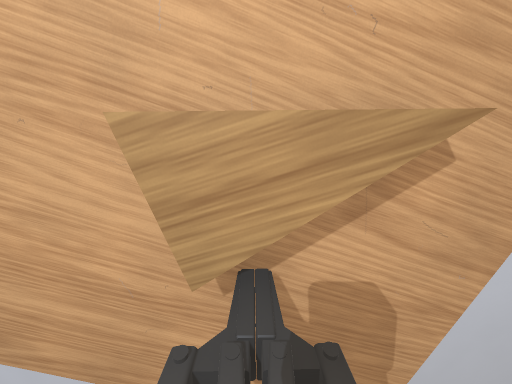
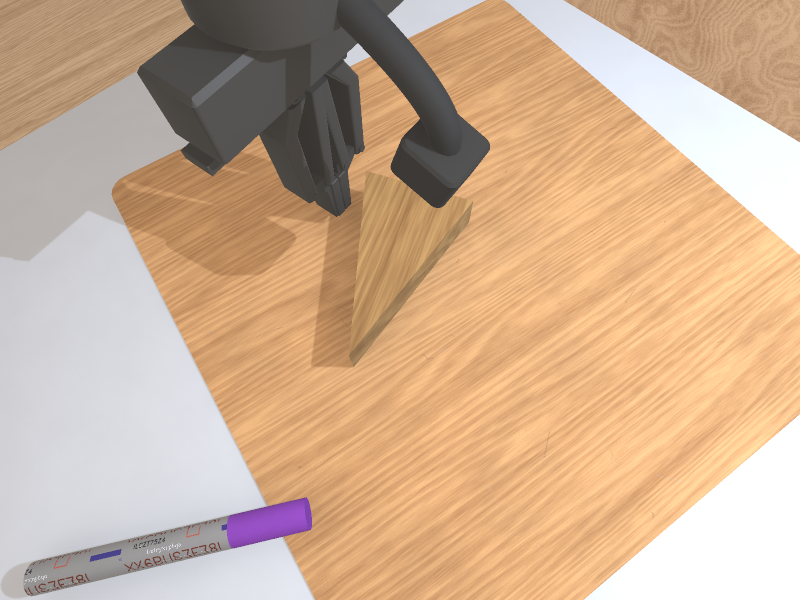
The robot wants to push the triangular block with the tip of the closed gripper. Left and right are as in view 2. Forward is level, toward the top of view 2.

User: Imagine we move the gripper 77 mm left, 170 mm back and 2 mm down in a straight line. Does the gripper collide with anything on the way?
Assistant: No.
